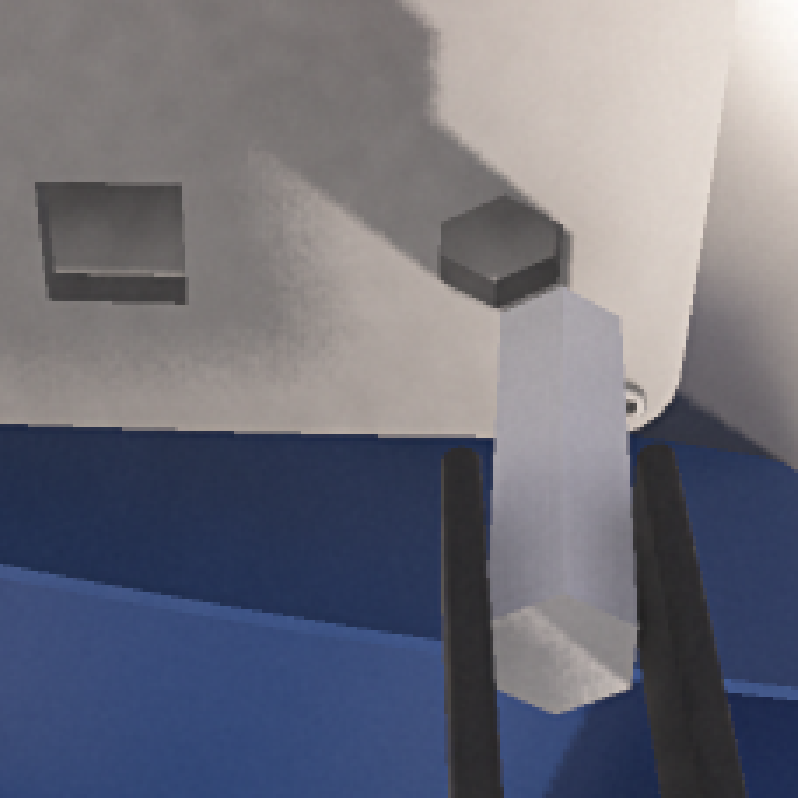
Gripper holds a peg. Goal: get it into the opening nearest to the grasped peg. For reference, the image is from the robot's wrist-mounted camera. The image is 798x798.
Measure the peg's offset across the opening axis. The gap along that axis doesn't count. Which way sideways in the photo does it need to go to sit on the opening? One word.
left
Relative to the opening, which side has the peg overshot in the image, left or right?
Right
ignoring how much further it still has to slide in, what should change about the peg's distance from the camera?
make it closer
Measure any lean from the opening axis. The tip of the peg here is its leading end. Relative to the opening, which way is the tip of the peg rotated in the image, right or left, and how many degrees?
Right, 3.8 degrees
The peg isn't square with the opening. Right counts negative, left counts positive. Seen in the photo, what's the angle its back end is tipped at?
3.8°
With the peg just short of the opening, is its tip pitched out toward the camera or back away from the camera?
Back away from the camera
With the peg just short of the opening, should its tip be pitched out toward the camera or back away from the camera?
Out toward the camera
